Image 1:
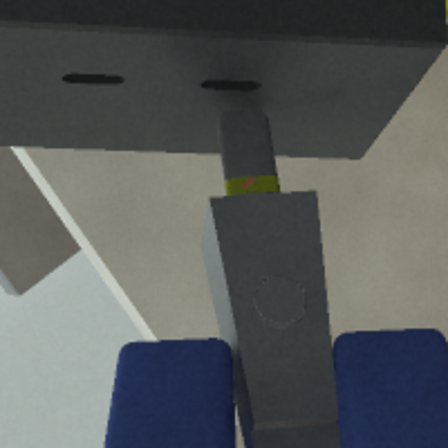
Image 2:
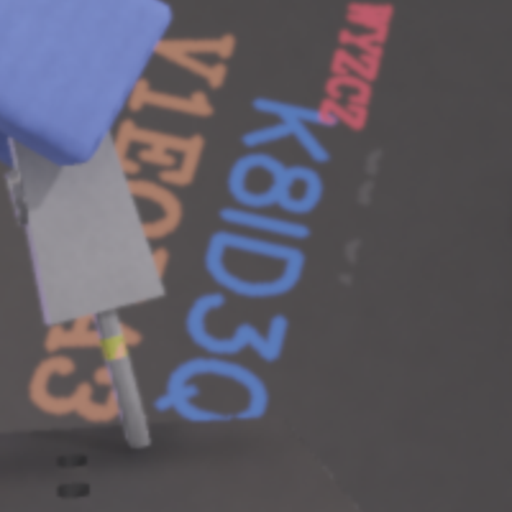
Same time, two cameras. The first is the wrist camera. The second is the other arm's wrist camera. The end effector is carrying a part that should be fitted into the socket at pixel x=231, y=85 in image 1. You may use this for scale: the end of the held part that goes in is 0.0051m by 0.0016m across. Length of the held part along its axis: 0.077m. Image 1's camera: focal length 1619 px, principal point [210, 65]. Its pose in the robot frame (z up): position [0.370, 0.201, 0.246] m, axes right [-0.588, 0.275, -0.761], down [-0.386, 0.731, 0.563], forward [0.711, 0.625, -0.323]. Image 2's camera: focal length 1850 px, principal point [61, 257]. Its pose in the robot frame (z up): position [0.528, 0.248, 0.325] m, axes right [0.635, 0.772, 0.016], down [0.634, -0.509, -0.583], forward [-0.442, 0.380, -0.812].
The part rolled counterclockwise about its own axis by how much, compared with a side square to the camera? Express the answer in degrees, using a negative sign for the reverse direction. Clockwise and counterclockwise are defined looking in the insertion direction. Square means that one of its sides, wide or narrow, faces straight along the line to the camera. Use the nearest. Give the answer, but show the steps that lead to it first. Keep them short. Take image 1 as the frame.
Across its tip, its midline runs from [219, 115] to [262, 112]
Square to the camera, that would run from [219, 117] to [262, 110]
So it's rolled about 11° clockwise
=> -11
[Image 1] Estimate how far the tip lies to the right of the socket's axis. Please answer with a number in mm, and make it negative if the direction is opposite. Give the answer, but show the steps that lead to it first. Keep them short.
Tip at [240, 113], socket at [231, 85]
Gap along the axis ≈ 0.6 mm
Pushed straight in, it lands at [240, 107]
Its miss has a component of 8.9 px right
Scale that way ≈ 10.63 px/mm
Offset = 8.9 / 10.63 = 0.8 mm
=> +0.8
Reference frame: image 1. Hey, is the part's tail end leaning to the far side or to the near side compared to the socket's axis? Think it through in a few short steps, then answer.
If it were straight, the part would be seen about 69° from end-on
It's seen about 59° from end-on
Its tail end leans 69 - 59 = 10° to the near side, so its tip points to the far side
=> near side
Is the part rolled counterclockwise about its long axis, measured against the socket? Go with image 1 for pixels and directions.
yes
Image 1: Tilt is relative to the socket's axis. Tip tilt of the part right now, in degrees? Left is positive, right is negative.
+6°
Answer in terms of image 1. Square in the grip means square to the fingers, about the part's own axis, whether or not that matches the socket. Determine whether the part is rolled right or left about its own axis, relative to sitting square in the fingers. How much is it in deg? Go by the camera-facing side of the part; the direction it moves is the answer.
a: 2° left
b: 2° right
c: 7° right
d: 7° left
c
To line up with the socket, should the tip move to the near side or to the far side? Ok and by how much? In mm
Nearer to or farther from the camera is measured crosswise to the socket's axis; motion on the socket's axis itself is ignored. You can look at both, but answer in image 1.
5.7 mm to the near side
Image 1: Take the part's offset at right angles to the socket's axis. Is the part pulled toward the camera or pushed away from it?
pushed
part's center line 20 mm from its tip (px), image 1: [271, 305]
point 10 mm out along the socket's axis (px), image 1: [234, 188]
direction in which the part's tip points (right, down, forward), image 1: [-0.12, -0.83, 0.55]
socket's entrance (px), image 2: [72, 460]
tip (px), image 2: [139, 445]
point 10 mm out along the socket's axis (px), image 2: [64, 336]
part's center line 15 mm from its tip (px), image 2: [91, 265]
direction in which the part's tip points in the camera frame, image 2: [0.26, 0.97, -0.01]
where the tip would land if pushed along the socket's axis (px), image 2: [140, 452]
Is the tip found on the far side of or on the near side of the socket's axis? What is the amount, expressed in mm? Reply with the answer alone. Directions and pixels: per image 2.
2.0 mm to the far side
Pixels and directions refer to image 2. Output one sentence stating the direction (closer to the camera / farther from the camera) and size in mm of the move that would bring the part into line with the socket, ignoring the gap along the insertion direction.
Move it 2.0 mm closer to the camera.
